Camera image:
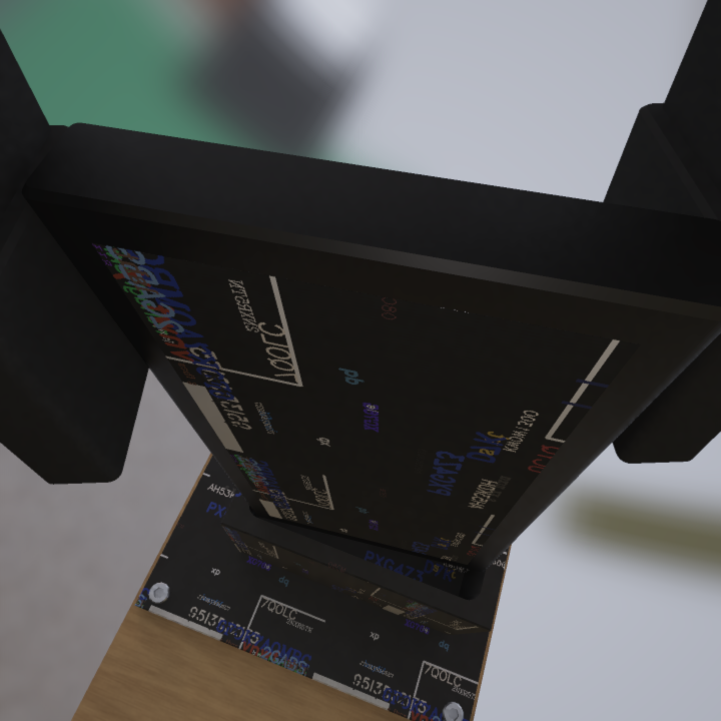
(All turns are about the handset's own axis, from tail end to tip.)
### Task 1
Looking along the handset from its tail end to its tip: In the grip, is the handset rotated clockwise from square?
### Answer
yes
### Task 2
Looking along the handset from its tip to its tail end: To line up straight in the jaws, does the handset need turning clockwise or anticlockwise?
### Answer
clockwise
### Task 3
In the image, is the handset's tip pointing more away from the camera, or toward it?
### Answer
away
